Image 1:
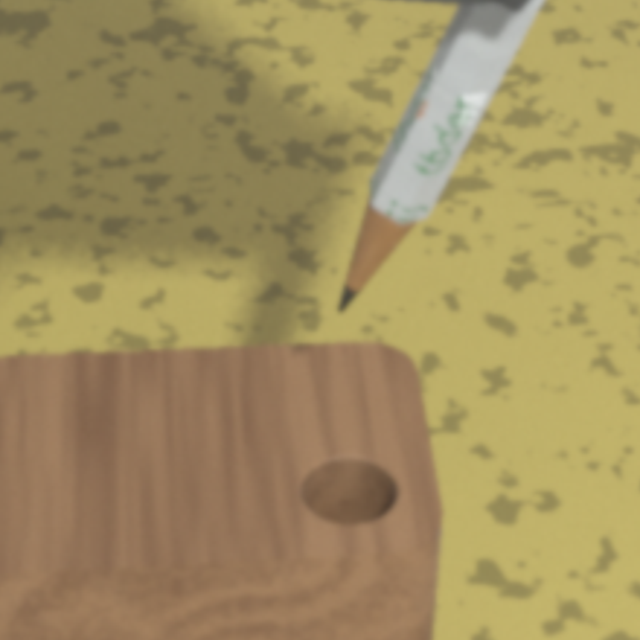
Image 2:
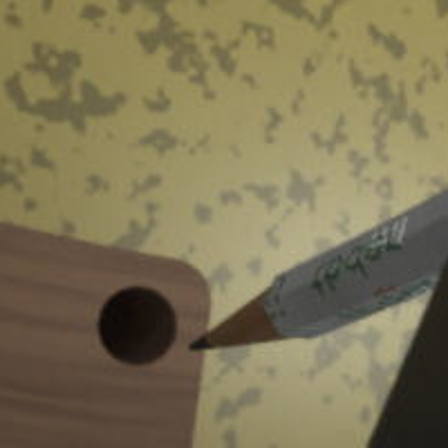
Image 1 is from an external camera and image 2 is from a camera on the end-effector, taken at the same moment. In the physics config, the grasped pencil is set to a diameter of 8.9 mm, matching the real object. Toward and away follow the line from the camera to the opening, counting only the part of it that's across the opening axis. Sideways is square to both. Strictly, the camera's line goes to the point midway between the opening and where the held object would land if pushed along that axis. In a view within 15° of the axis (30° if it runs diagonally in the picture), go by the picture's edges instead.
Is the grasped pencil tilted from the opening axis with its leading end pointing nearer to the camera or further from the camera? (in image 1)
further
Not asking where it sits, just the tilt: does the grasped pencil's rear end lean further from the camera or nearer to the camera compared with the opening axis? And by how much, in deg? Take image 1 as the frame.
nearer, 5°
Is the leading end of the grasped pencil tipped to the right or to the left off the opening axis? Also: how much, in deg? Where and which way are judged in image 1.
left, 19°
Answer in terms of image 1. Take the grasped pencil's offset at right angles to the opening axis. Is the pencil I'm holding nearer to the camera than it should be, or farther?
It's farther than it should be.
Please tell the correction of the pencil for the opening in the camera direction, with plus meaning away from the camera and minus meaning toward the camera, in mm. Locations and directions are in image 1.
-3.8 mm
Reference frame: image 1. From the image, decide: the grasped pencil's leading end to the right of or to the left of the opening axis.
left
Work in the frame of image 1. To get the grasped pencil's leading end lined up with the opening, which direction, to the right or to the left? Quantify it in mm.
right, 2.4 mm
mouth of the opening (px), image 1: (349, 489)
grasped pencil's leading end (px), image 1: (340, 310)
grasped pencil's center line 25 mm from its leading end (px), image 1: (409, 178)
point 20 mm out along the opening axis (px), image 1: (354, 380)
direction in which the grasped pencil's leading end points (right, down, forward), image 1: [-0.40, 0.72, 0.57]
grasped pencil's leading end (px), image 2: (191, 347)
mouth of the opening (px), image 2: (137, 326)
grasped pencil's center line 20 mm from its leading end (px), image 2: (286, 310)
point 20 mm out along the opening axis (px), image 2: (191, 334)
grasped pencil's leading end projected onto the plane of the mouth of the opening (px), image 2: (112, 333)
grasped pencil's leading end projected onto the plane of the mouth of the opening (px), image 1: (333, 470)
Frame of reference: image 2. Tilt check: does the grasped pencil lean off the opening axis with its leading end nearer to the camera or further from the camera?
nearer
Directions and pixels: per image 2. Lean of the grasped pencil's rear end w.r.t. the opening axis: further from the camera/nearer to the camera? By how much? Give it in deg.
further, 7°
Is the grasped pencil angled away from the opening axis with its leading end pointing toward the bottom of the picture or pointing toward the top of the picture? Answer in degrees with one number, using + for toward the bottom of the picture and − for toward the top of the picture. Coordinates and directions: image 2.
+18
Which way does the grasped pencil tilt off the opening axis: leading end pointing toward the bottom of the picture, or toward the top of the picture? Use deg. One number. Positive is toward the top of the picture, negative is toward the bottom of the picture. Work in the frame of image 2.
-18
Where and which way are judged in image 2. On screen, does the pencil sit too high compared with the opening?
No
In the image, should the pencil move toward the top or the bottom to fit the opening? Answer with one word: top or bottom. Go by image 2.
top
